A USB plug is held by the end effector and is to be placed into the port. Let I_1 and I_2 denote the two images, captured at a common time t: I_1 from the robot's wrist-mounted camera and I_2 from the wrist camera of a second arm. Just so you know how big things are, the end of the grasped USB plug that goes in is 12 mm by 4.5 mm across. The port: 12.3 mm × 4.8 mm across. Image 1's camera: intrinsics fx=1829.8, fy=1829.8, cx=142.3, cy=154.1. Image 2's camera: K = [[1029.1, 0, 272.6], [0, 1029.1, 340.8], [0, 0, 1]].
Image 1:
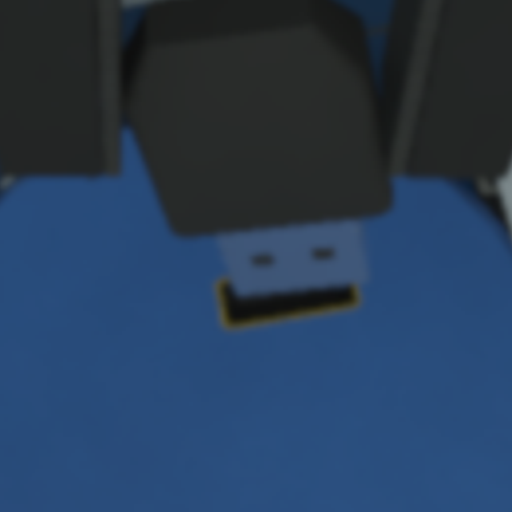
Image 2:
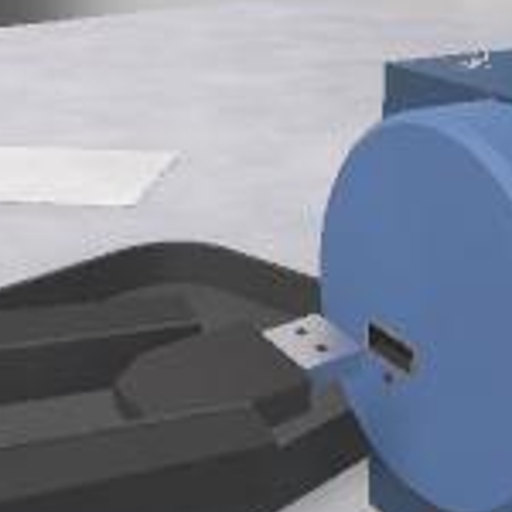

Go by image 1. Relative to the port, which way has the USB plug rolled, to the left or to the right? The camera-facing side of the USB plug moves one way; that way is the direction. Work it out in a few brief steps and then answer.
Across its leading end, its midline runs from [235, 275] to [369, 261]
Matched to the port, that would run from [236, 284] to [367, 253]
So it's rolled about 8° to the left
Answer: left
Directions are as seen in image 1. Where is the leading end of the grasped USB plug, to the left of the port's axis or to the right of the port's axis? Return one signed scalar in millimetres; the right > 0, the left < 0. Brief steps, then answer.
Leading end at [302, 268], port at [287, 293]
Gap along the axis ≈ 8.8 mm
Pushed straight in, it lands at [305, 316]
Its miss has a component of 16.2 px to the right
Scale that way ≈ 10.72 px/mm
Offset = 16.2 / 10.72 = 1.5 mm
Answer: +1.5
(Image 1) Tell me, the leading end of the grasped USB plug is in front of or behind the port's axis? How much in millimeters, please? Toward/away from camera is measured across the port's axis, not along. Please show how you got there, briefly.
Image 1: leading end at [302, 268], port at [287, 293]
Image 2: leading end at [339, 341], port at [389, 348]
Let g be the gap along the axis, d the offset away from image 1's camera, and s the offset to the right in image 1
s ≈ 1.5 mm
In image 1 it looks 2.0 mm out along the axis: 0.49 g + 0.87 d - 0.01 s = 2.0
In image 2 it looks 7.3 mm out along the axis: 0.85 g + 0.31 d + 0.42 s = 7.3
Solving: g = 8.8 mm, d = -2.6 mm
Answer: in front, 2.6 mm
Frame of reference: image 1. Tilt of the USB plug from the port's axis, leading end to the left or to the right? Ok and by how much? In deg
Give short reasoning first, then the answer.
Leading end at [302, 268]
30 mm back along its center line: [242, 65]
If it were straight, that would be at [285, 69]
The difference has a component of 42.7 px to the left
At about 13.21 px/mm, that's 42.7 / 13.21 = 3.2 mm
Its back end leans asin(3.2 / 30) = 6° that way, so its leading end points to the right
Answer: right, 6°
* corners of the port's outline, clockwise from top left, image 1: [219, 282], [347, 260], [357, 303], [227, 326]
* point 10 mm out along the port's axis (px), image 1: [282, 238]
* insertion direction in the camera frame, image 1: [0.11, 0.55, 0.83]
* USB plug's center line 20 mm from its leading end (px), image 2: [232, 380]
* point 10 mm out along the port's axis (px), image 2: [336, 362]
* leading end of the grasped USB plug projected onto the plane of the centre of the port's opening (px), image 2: [386, 330]
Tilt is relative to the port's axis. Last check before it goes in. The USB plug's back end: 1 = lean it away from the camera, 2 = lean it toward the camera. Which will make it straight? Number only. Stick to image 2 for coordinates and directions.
1
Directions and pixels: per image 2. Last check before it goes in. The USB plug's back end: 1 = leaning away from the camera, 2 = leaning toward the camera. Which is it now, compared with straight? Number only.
2
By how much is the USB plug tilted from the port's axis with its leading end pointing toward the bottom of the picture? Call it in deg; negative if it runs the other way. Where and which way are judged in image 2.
-5
